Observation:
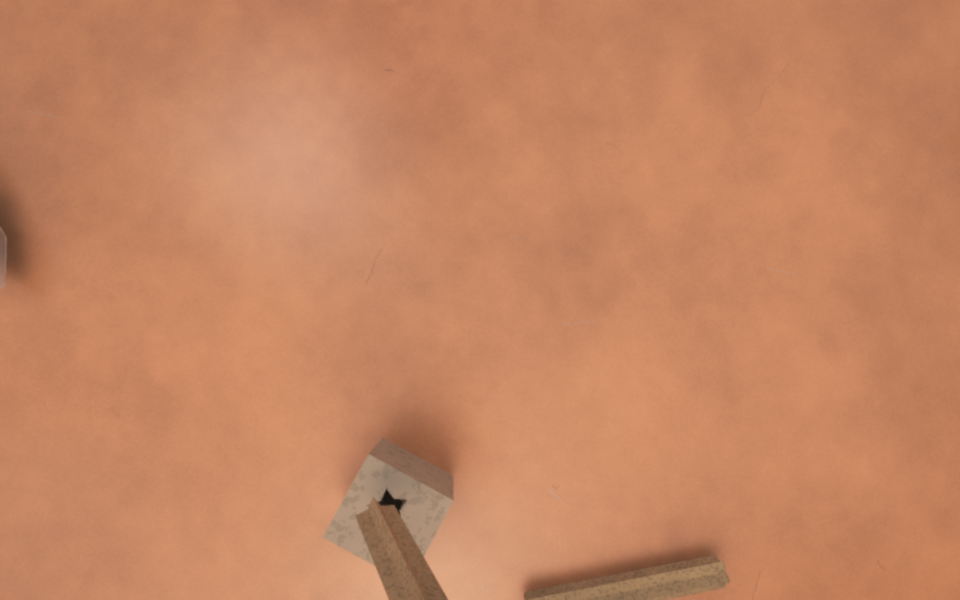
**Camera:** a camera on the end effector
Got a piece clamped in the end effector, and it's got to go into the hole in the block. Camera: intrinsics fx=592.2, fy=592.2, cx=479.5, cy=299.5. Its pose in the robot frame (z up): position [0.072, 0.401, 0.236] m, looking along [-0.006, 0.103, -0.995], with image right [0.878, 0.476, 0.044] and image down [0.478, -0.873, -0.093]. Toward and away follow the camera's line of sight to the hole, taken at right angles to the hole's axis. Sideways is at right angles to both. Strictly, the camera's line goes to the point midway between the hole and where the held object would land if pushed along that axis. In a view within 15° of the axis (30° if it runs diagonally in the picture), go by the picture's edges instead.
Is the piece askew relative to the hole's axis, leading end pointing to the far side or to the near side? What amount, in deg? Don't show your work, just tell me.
1 degree to the near side

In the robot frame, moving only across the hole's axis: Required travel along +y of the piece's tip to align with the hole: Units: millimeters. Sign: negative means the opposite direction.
0.0

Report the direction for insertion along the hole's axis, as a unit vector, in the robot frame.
[0.00, 0.00, -1.00]

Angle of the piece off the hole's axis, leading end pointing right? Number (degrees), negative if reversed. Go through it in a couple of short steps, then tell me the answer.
Leading end at [375, 515]
30 mm back along its center line: [398, 564]
If it were straight, that would be at [359, 547]
The difference has a component of 42.8 px right
At about 3.99 px/mm, that's 42.8 / 3.99 = 10.7 mm
Its rear end leans asin(10.7 / 30) = 21° that way, so its leading end points left
=> -21

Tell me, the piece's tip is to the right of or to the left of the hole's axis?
Left

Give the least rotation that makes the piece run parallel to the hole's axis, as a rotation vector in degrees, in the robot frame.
[1, -21, 0]
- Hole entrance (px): [388, 509]
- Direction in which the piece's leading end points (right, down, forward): [-0.36, -0.07, 0.93]
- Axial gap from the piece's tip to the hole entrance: 12.7 mm
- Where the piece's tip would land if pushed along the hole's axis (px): [380, 504]
